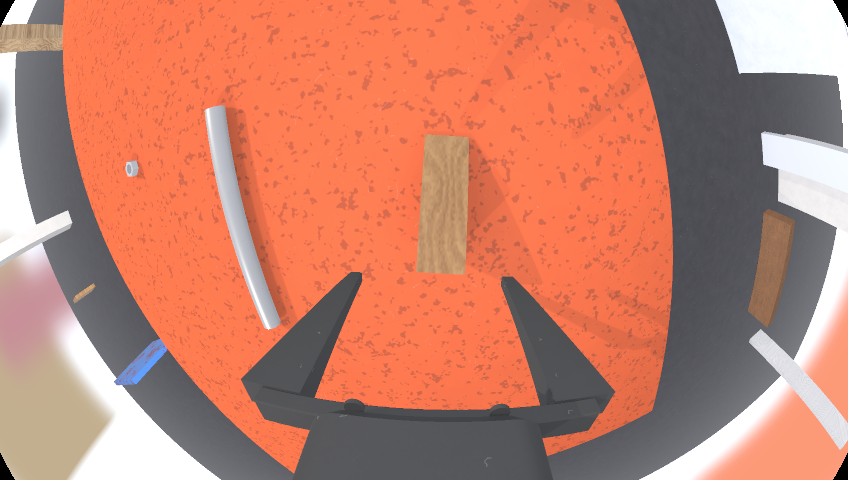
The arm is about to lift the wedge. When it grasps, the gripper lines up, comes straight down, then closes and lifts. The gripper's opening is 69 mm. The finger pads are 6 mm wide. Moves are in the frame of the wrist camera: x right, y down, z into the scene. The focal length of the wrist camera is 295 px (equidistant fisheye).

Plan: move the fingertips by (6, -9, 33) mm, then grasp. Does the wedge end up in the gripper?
No
